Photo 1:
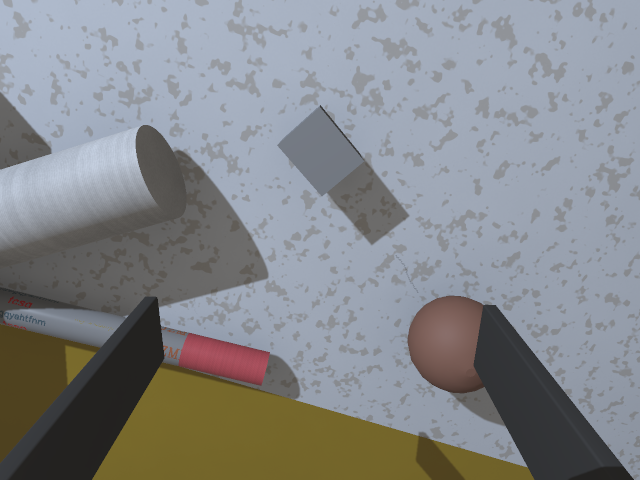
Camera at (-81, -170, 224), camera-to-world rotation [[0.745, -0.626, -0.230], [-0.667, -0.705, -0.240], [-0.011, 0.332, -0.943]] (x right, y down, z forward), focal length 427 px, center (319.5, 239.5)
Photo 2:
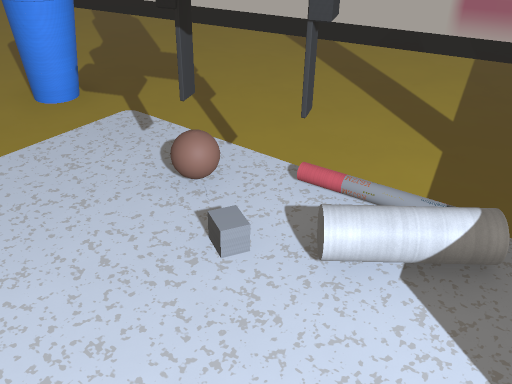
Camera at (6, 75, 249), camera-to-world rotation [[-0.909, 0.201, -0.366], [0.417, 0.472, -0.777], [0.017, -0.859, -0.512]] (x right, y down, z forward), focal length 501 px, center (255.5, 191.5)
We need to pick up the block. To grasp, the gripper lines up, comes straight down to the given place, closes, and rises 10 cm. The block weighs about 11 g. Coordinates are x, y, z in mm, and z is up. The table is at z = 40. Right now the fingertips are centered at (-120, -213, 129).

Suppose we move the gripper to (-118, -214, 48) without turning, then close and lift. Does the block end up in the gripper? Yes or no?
No

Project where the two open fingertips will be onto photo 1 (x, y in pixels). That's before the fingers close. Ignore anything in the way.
(235, 226) and (420, 231)

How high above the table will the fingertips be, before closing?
8 mm

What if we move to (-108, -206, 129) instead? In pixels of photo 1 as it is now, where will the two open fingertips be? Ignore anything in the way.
(176, 278) and (505, 286)

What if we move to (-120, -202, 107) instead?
(162, 265) and (431, 272)

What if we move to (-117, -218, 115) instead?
(201, 305) and (481, 311)
